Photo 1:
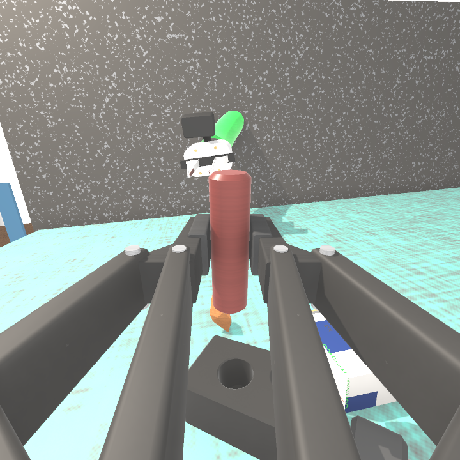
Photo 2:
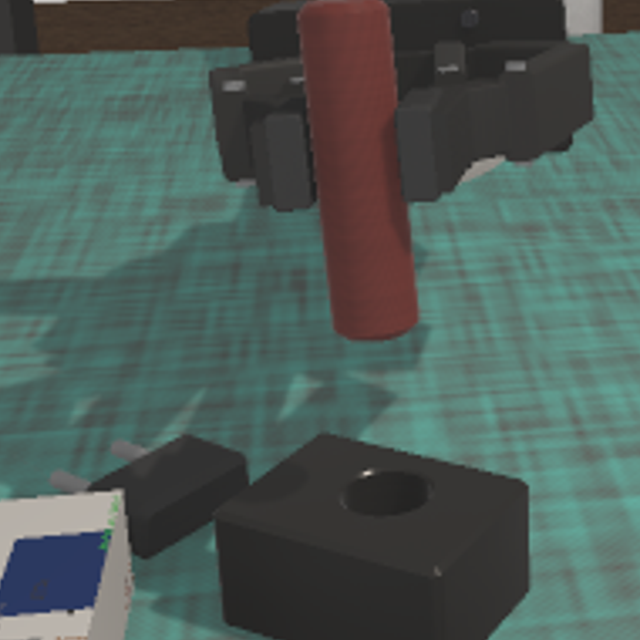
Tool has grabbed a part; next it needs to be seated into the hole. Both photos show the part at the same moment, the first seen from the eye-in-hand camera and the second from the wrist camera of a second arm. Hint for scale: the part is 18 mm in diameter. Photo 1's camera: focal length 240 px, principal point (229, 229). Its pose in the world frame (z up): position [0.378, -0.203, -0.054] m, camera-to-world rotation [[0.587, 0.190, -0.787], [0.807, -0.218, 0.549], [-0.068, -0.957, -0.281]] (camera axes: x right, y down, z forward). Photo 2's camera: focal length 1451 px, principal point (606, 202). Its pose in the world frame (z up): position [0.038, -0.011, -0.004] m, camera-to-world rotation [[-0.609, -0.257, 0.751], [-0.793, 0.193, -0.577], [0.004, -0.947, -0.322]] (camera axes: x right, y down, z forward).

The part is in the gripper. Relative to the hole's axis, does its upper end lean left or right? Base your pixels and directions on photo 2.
left

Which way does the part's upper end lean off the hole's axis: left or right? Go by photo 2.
left

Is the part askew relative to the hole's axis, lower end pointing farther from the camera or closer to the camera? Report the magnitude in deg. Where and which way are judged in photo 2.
6° closer

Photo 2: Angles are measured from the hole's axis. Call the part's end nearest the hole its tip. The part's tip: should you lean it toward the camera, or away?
away

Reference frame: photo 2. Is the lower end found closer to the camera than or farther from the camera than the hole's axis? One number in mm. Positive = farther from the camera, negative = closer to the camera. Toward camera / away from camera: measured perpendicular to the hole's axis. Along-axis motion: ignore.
-4.4

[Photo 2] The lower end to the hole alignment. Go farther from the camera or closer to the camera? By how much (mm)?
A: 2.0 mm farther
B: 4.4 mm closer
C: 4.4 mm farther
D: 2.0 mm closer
C

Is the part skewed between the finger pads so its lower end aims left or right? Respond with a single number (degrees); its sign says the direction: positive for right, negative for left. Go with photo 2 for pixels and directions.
0
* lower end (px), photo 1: (230, 304)
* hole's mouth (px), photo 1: (235, 371)
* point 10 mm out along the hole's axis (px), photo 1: (234, 357)
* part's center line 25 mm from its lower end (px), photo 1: (230, 263)
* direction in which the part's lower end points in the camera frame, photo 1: [0.00, 0.93, 0.38]
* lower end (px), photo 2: (377, 331)
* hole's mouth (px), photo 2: (386, 491)
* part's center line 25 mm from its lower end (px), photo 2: (364, 215)
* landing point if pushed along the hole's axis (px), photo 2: (386, 501)
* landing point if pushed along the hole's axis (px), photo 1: (234, 365)

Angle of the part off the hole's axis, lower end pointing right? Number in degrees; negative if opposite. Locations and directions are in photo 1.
-4

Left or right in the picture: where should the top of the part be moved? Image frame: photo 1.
Left
